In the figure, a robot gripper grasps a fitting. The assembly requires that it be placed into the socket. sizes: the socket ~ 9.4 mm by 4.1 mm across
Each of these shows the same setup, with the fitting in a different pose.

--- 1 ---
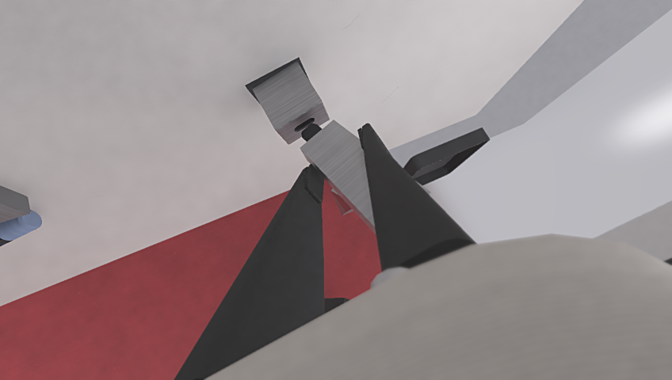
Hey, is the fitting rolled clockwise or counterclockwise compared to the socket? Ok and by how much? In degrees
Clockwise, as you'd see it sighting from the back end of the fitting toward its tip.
5.7° clockwise

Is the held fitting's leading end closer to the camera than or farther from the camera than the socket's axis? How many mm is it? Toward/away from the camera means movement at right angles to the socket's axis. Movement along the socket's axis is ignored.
0.0 mm

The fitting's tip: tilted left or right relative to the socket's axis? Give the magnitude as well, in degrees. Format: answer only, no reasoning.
13.3° left

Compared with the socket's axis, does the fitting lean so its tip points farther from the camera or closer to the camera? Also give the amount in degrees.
13.2° farther

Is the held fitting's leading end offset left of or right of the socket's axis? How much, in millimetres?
0.2 mm right
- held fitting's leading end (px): [307, 129]
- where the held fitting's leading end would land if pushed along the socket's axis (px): [304, 124]

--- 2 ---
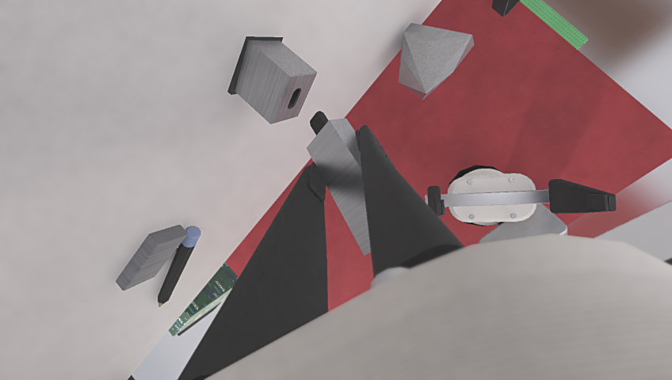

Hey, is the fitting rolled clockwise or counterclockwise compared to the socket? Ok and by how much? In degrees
1.3° counterclockwise

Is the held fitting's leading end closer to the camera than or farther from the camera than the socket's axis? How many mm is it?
4.4 mm farther

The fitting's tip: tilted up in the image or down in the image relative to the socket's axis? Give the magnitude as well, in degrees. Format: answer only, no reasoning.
15.8° up

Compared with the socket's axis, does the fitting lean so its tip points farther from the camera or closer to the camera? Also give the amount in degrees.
3.5° farther
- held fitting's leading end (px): [315, 116]
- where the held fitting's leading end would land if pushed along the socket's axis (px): [298, 101]

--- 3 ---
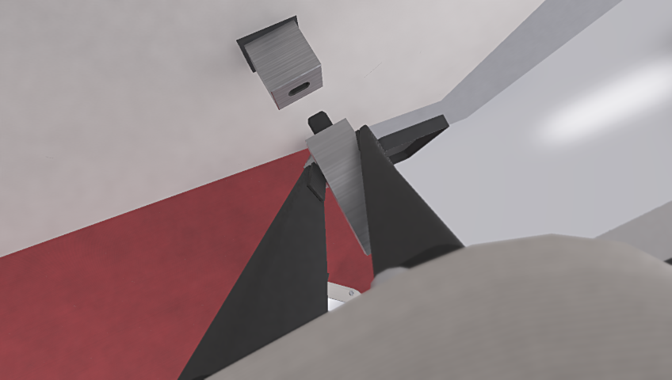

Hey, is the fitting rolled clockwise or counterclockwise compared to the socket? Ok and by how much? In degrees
0.0°

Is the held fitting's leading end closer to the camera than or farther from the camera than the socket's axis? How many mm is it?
0.1 mm farther

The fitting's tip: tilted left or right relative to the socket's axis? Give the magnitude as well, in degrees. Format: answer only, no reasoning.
0.0°

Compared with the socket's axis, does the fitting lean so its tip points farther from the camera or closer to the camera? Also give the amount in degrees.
0.1° farther

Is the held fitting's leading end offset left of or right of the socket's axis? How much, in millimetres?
0.1 mm right
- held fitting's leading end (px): [315, 115]
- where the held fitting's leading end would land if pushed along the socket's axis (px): [299, 89]
